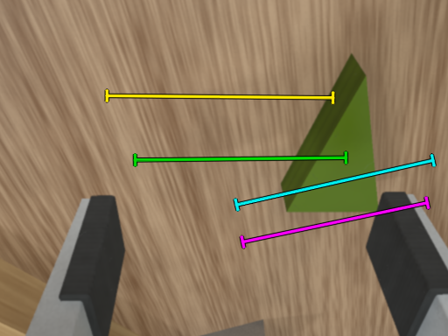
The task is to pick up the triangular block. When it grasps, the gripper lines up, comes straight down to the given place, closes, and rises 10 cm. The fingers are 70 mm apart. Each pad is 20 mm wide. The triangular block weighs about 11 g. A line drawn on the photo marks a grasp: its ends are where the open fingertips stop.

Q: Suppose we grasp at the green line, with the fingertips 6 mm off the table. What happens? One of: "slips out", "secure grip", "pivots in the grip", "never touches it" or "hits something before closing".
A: hits something before closing
